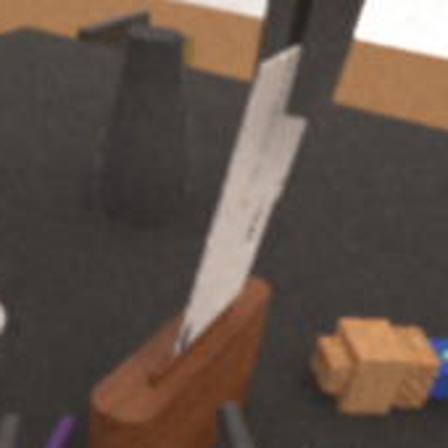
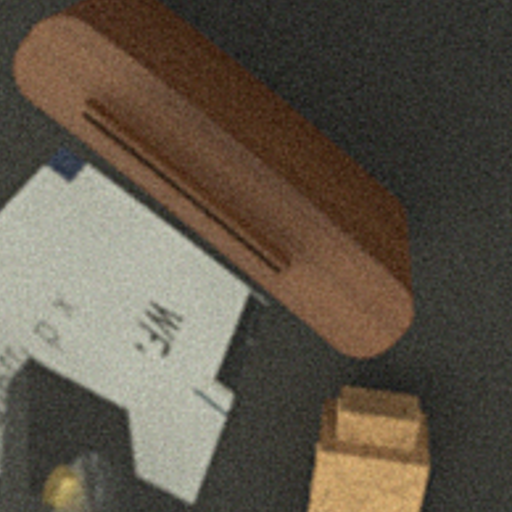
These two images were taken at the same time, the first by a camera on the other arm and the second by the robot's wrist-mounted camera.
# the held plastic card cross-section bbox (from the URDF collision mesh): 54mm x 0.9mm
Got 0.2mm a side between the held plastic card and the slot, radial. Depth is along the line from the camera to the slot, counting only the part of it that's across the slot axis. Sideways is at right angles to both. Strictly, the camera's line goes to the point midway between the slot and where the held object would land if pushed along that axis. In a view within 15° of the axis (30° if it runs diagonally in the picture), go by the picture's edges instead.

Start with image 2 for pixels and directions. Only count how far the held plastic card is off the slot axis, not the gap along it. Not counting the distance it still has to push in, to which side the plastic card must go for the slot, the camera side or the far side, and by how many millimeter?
To the camera side, 5.4 mm.
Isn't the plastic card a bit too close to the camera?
No
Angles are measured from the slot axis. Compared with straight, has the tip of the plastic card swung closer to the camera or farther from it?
closer
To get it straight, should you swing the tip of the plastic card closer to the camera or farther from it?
farther
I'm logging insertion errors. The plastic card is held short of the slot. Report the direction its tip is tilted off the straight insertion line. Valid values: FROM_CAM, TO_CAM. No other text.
TO_CAM
